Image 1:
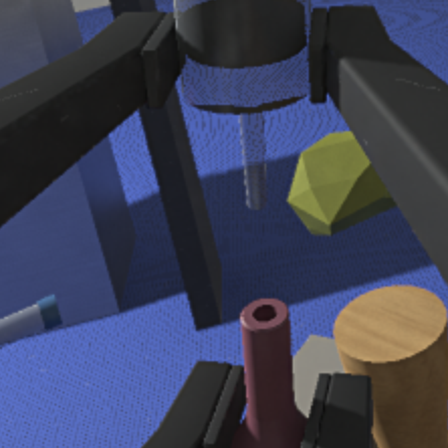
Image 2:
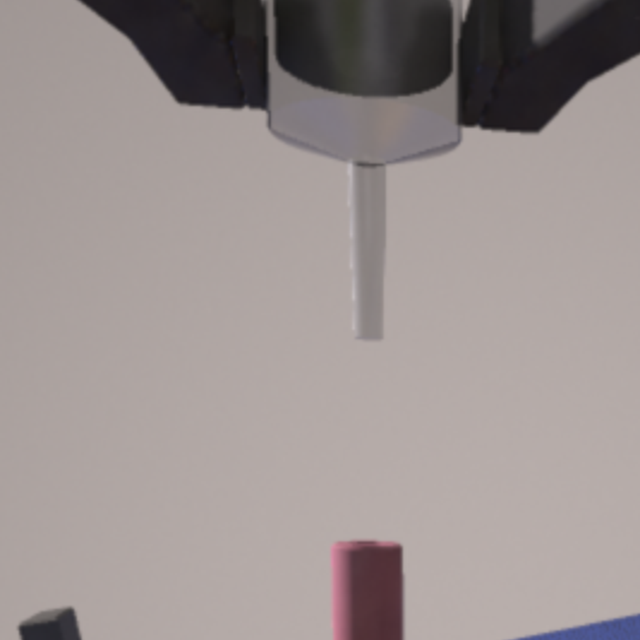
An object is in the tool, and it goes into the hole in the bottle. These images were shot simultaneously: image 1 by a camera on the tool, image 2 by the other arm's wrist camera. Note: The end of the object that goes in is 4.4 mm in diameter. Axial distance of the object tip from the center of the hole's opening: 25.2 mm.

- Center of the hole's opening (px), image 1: (265,313)
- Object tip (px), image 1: (257,204)
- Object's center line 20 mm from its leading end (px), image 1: (250,101)
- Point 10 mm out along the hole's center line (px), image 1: (261,268)
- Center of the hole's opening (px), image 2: (367,543)
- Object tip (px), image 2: (369,338)
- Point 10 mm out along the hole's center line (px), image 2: (366,465)
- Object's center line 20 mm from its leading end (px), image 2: (366,160)
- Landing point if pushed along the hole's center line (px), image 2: (371,545)
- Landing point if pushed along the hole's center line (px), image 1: (265,323)
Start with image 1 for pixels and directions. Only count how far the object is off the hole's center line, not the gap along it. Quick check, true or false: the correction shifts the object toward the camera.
False
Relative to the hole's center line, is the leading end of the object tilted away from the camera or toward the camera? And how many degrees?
0°
